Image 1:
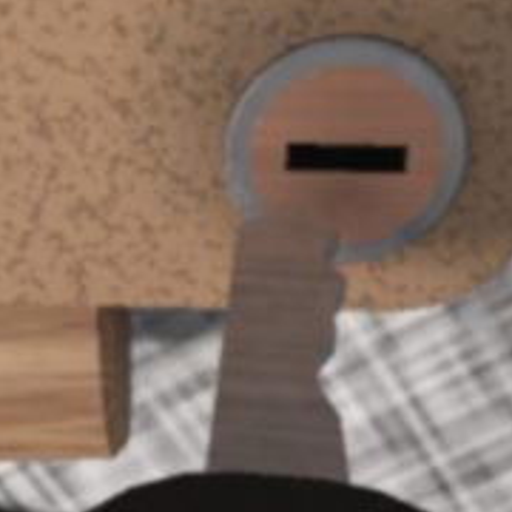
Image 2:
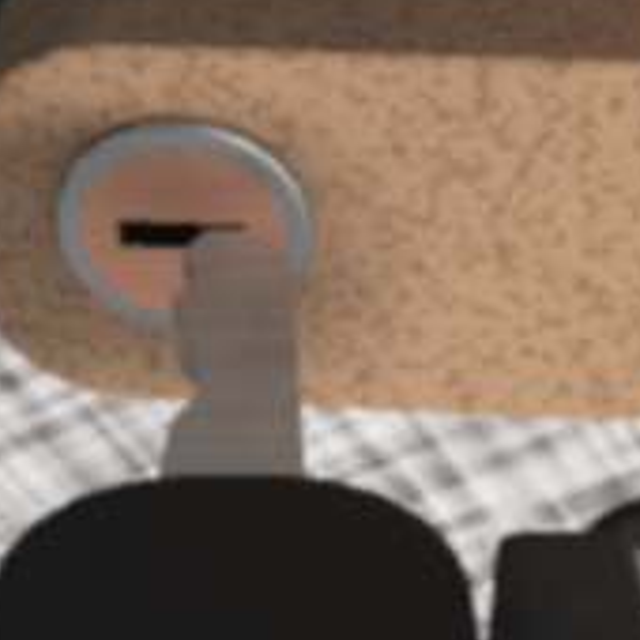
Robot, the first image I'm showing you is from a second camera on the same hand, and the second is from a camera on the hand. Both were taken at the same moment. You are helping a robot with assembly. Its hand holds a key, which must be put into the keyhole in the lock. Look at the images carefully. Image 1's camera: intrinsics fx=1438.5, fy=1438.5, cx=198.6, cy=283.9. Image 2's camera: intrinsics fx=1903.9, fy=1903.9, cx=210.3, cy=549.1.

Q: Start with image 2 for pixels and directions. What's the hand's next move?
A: Tilt the key's tail end 4 degrees left and 9 degrees farther from the camera, pivoting on its leading end. Move the key 0.31 cm left and 0.33 cm farther from the camera. Then guide it straight in.
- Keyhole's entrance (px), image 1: (346, 157)
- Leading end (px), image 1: (299, 216)
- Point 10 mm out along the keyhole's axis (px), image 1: (359, 219)
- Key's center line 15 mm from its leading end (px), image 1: (289, 348)
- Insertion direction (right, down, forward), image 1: [0.00, -0.50, 0.87]
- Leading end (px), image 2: (226, 242)
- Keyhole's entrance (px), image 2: (181, 235)
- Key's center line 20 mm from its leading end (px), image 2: (227, 413)
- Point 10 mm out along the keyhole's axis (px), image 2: (166, 328)
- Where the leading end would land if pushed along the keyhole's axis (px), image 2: (231, 204)
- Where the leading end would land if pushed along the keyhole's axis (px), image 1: (296, 191)
